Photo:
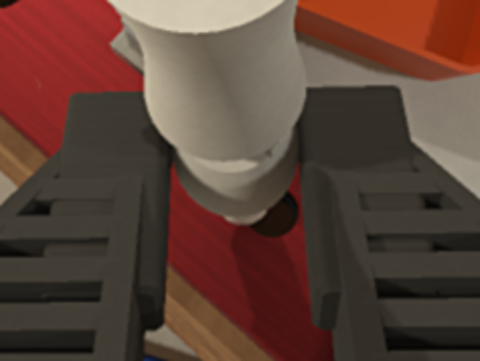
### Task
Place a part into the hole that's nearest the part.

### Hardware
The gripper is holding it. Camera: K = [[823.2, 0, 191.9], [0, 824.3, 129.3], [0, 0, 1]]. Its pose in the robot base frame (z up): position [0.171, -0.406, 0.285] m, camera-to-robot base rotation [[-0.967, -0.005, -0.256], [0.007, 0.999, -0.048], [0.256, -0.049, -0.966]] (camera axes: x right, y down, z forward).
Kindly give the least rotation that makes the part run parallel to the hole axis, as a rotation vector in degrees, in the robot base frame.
[1, -2, -1]

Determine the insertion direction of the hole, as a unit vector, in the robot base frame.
[-0.30, 0.28, -0.91]

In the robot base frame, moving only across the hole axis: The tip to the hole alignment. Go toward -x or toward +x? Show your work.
Move to the right ≈ 3.8 mm, along [-0.95, -0.01, 0.31]
Move toward the bottom of the picture ≈ 0.4 mm, along [0.08, 0.96, 0.27]
x: 3.8 × -0.95 + 0.4 × 0.08 = -3.6 mm
So: -x

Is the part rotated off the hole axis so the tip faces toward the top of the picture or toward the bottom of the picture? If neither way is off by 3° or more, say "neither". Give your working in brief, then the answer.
Tip at (242, 198)
50 mm back along its center line: (216, 29)
If it were straight, that would be at (245, 15)
The difference has a component of 13.0 px toward the bottom of the picture
At about 13.16 px/mm, that's 13.0 / 13.16 = 1.0 mm
Its tail end leans asin(1.0 / 50) = 1° that way, so its tip points toward the top of the picture
So: neither

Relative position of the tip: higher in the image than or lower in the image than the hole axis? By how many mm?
0.4 mm higher

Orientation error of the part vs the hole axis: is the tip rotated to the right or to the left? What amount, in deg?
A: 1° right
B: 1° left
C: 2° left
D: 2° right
D

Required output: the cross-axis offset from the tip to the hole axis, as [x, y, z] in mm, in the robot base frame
[-3.6, 0.4, 1.3]
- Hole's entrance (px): (271, 211)
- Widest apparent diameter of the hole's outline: 54 px
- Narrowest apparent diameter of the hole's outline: 52 px
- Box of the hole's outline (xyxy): [245, 185, 298, 237]
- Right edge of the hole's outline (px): (298, 210)
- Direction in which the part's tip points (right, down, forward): [0.09, 0.31, 0.95]
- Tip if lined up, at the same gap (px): (273, 201)
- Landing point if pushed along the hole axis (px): (242, 208)
